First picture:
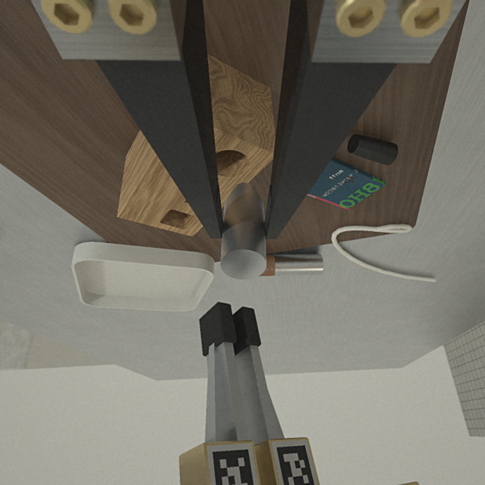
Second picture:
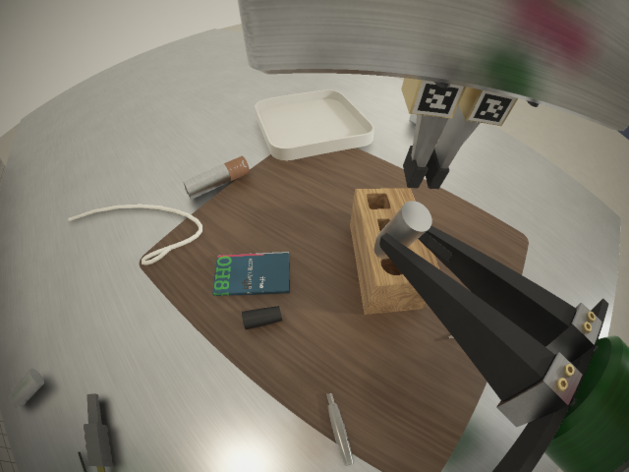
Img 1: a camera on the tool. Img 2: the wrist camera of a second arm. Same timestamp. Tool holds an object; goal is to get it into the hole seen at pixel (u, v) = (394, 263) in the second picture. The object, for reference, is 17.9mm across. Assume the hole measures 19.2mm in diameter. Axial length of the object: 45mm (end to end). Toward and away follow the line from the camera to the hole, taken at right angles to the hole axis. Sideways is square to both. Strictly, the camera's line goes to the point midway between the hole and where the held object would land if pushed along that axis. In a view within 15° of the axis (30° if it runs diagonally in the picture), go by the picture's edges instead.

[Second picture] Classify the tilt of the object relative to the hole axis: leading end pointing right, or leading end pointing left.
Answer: left
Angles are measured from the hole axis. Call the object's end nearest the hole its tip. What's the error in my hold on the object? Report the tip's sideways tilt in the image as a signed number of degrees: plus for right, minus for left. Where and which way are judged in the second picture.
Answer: -16°
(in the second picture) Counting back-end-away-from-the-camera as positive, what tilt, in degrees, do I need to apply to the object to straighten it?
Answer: 6 degrees
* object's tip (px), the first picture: [244, 192]
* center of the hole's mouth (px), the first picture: [228, 164]
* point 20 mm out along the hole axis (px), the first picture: [229, 199]
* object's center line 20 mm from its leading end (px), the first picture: [243, 220]
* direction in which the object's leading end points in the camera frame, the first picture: [0.01, -0.72, 0.70]
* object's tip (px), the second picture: [382, 250]
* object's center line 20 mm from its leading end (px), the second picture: [396, 237]
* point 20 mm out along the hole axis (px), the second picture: [401, 245]
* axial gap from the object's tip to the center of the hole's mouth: 11 mm
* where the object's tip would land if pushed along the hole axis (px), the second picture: [379, 260]
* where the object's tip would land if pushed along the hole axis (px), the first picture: [243, 174]
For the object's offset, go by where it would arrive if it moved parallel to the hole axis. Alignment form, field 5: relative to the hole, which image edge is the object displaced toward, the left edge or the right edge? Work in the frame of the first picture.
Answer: Right edge
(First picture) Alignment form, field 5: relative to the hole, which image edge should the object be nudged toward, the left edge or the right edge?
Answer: Left edge
